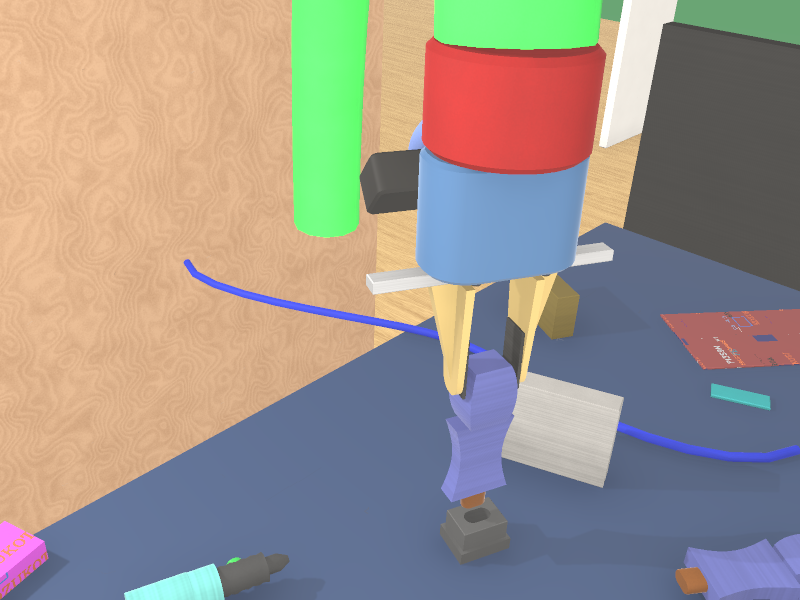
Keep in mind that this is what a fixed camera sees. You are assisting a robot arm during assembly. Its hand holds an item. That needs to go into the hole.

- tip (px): (472, 502)
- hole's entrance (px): (477, 515)
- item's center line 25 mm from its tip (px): (475, 466)
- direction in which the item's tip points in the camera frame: [-0.03, 0.88, 0.48]
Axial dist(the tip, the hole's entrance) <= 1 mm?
no
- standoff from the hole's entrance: 8.4 mm
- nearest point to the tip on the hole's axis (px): (478, 503)
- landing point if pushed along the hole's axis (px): (471, 513)
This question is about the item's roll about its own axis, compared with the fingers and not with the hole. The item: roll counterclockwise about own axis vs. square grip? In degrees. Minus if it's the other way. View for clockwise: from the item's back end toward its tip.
6
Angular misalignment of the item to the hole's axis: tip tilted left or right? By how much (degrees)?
1° right
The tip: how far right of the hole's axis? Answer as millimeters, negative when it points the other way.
-3.4
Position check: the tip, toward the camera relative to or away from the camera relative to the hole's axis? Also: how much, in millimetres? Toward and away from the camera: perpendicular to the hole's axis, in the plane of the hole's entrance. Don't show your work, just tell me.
0.5 mm away
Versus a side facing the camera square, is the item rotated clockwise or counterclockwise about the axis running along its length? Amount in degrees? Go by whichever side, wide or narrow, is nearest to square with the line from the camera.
34° counterclockwise
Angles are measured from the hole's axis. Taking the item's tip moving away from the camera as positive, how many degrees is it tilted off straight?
-2°
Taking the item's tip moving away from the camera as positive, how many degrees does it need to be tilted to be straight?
2°
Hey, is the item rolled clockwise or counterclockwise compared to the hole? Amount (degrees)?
1° counterclockwise
